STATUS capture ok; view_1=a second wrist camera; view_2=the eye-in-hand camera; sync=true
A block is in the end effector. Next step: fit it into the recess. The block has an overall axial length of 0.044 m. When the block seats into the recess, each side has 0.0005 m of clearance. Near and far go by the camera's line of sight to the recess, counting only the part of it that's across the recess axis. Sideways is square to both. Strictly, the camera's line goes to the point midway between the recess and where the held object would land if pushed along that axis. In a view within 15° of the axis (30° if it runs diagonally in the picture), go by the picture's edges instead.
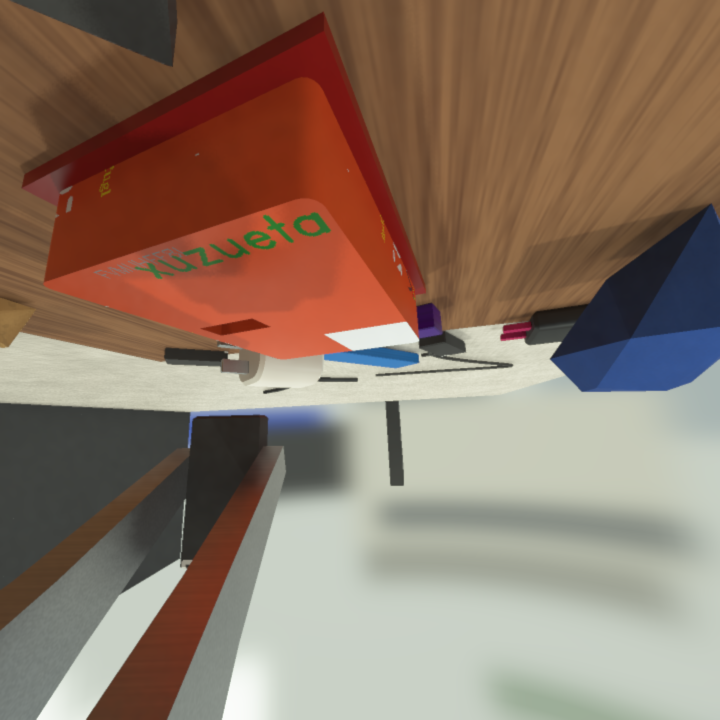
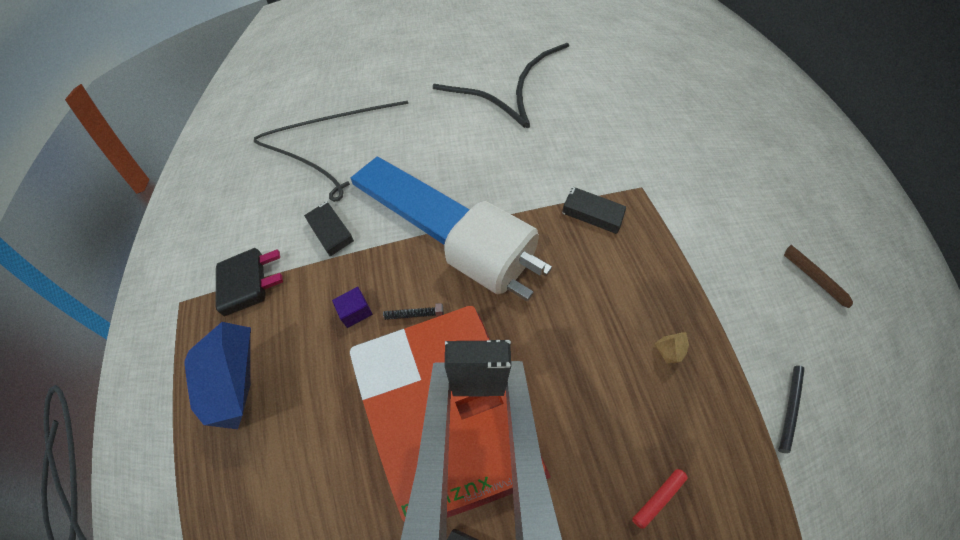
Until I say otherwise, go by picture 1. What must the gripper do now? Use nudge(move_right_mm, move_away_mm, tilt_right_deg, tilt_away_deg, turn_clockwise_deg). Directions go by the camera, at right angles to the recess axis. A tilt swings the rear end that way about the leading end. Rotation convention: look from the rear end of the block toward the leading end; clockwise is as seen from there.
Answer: nudge(-0.1, -1.0, 1, -1, -20)
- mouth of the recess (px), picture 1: x=235, y=327
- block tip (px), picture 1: x=232, y=415
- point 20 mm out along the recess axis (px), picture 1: x=233, y=384
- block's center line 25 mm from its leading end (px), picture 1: x=227, y=495
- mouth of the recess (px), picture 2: x=479, y=403
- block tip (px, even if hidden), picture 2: x=478, y=386
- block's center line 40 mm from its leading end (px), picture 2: x=477, y=356
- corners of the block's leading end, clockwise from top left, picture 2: x=455, y=379, x=500, y=378, x=501, y=394, x=455, y=395
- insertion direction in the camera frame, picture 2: [0.02, 0.50, 0.86]
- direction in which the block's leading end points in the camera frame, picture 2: [0.00, 0.51, 0.86]
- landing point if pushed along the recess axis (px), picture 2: x=479, y=401
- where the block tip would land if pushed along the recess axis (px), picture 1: x=235, y=328

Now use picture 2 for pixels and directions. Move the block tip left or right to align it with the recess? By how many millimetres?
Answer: left, 0.3 mm
